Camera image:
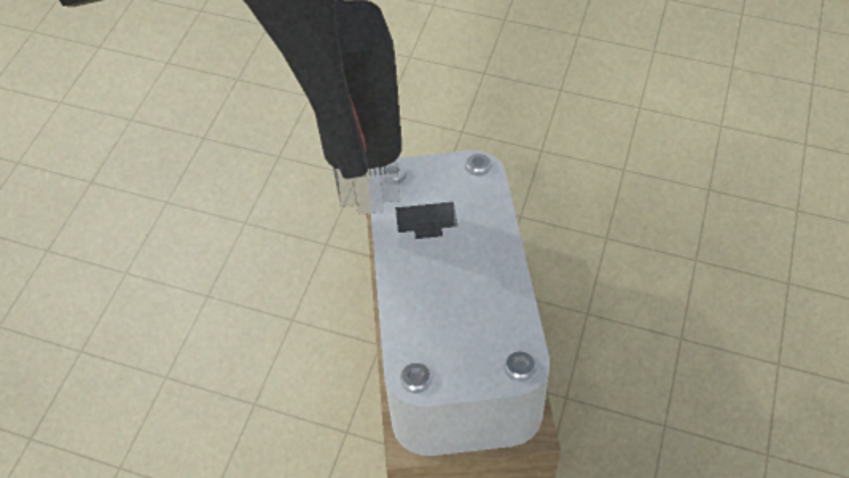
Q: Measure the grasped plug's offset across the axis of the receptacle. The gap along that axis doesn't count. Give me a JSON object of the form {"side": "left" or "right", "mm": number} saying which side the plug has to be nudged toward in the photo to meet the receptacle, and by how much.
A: {"side": "right", "mm": 10.8}
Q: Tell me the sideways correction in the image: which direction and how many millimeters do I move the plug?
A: Right, 10.8 mm
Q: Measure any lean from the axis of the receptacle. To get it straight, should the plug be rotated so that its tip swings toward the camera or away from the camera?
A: Toward the camera
